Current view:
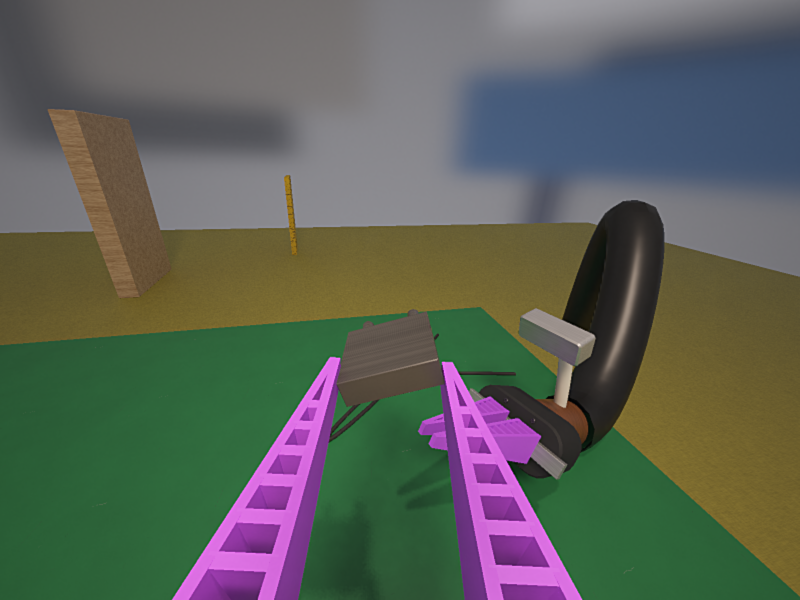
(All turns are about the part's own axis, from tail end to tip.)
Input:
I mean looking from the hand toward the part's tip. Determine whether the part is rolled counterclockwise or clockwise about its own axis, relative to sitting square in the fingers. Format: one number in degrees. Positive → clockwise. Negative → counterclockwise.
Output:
-18
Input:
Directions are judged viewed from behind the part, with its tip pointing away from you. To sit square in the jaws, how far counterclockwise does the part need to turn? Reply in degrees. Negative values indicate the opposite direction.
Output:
-18
